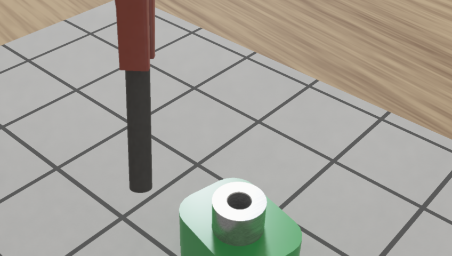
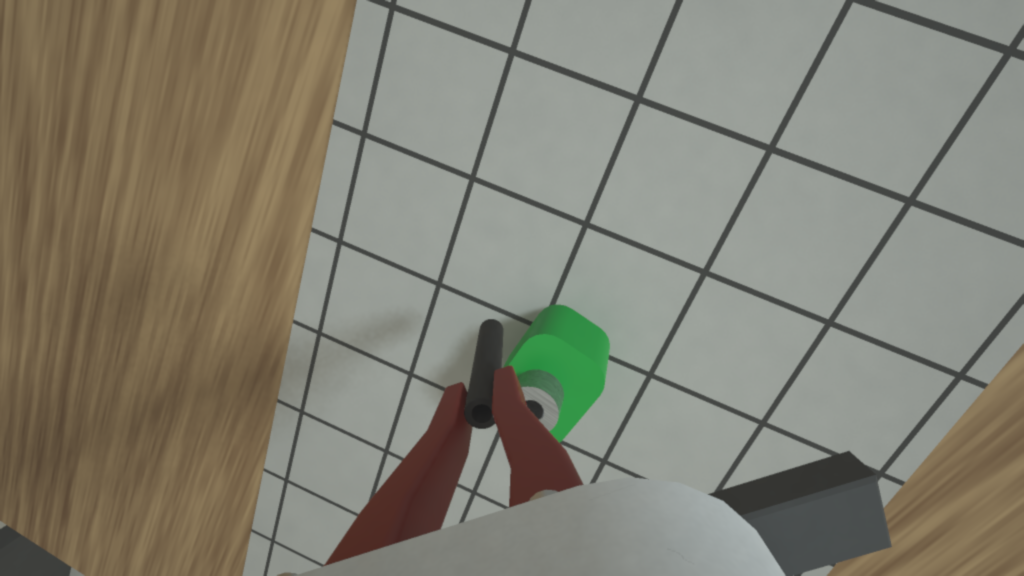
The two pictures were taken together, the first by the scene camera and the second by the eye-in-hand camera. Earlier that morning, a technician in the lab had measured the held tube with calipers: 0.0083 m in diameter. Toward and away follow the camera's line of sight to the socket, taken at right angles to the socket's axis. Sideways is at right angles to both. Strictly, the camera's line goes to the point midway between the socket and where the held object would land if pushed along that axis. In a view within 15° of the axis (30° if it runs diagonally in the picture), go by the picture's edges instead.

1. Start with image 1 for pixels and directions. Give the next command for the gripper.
Tilt the held tube's back end 14° toward the camera, pivoting on its tip. Shift the held tube 36.3 mm right and 2.3 mm toward the camera. Then guide it straight in.
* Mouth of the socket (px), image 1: (239, 200)
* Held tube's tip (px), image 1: (140, 187)
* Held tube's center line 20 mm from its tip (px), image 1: (139, 137)
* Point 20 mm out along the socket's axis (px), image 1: (241, 159)
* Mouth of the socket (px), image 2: (531, 411)
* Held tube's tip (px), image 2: (491, 330)
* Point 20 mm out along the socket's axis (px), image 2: (519, 443)
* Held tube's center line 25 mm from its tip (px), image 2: (488, 357)
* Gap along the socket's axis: 5.8 mm
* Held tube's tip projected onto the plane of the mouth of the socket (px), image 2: (495, 323)
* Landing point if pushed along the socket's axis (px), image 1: (141, 198)

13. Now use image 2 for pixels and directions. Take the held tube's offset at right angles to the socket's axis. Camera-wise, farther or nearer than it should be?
Nearer

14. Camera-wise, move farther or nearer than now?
Farther
